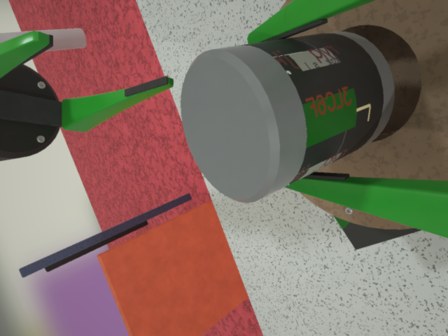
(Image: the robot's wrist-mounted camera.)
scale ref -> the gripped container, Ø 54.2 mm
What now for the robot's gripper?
Swing the gripped container's tail end 5° towards the camera, pivoting on its leading end. Shift the gripped container 2.9 mm towards the camera. Then slide it straight in.
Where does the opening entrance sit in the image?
(356, 87)
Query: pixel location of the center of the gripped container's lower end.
(337, 94)
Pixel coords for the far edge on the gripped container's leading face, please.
(297, 107)
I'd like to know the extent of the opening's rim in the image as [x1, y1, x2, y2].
[308, 25, 421, 142]
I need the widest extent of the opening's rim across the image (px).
119 px
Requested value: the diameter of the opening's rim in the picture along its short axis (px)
112 px
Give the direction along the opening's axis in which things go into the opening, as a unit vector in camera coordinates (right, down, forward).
[0.74, -0.31, 0.59]
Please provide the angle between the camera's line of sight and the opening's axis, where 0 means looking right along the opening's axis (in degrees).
28°
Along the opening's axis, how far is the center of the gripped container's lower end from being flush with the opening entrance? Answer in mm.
13.4 mm
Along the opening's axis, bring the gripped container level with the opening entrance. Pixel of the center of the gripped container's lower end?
(351, 89)
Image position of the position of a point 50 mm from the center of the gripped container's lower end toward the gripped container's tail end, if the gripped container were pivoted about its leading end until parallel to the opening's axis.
(265, 117)
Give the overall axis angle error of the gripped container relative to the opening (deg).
5°
